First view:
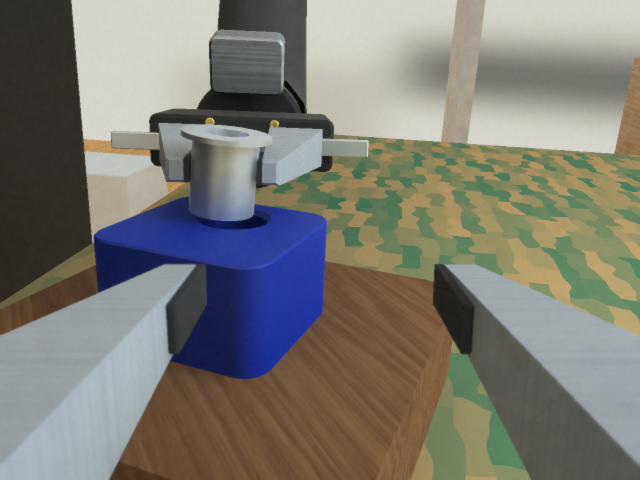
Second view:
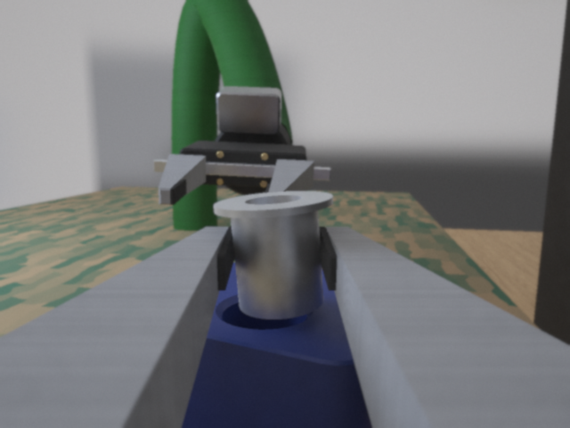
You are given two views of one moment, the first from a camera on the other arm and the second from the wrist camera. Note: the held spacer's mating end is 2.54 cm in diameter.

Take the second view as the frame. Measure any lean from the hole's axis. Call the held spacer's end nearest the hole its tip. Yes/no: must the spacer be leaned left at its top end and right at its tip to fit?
no
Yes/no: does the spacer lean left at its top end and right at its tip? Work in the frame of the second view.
yes
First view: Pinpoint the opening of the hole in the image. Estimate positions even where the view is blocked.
x=234, y=217
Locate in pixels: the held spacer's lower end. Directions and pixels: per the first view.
x=221, y=211
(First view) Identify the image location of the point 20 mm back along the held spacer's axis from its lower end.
x=225, y=161
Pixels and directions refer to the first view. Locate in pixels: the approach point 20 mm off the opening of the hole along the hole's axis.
x=234, y=168
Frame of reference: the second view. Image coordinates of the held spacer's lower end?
x=281, y=301
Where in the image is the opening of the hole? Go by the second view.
x=264, y=308
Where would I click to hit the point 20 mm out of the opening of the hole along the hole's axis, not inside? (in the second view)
x=264, y=244
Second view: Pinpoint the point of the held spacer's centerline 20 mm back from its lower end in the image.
x=276, y=236
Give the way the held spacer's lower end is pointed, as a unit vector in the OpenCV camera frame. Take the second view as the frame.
[0.08, 0.98, 0.16]
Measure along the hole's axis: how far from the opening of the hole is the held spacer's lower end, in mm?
2.5 mm
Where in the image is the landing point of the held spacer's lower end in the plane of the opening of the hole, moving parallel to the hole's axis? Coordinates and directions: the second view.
x=281, y=309
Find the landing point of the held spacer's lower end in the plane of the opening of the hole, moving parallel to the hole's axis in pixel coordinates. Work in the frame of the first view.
x=221, y=216
